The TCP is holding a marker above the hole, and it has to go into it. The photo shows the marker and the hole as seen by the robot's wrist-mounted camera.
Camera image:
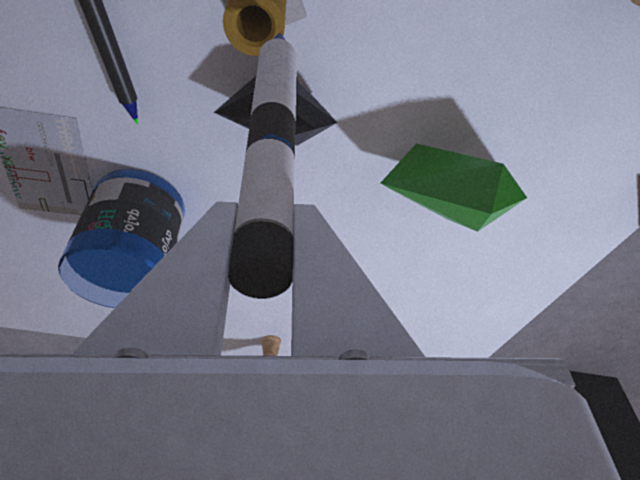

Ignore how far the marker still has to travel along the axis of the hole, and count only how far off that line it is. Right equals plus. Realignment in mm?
-11.6 mm
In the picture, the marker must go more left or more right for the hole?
More left
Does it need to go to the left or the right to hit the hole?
left
